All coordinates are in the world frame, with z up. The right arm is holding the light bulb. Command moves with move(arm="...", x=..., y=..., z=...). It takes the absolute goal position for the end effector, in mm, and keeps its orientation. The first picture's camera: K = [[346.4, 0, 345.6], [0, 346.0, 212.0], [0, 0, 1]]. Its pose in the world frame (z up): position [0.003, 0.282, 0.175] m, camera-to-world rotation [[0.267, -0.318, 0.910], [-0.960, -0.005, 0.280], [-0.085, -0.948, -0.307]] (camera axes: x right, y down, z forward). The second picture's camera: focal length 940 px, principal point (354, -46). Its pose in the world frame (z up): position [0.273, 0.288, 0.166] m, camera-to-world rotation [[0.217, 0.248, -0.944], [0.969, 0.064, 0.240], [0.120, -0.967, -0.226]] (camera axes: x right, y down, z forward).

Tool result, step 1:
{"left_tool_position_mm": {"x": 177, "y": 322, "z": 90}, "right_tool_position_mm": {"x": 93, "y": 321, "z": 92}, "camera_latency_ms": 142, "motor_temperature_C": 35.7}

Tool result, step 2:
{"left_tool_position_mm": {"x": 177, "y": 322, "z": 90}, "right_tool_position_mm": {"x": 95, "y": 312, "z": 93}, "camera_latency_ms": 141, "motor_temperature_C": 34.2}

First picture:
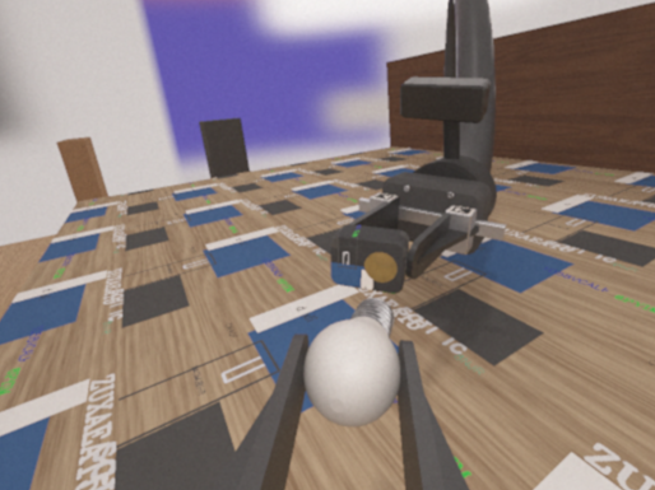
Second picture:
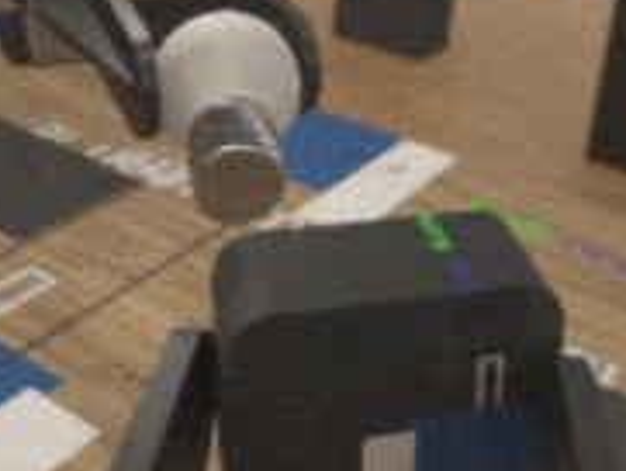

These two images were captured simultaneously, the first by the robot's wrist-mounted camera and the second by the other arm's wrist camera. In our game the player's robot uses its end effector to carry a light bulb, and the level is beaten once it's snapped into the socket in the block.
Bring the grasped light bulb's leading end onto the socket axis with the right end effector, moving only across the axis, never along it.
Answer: move(arm="right", x=95, y=317, z=95)
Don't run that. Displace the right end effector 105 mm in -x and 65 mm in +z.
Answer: move(arm="right", x=-10, y=312, z=158)
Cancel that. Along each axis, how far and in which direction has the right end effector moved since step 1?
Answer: {"x": 2, "y": -9, "z": 1}
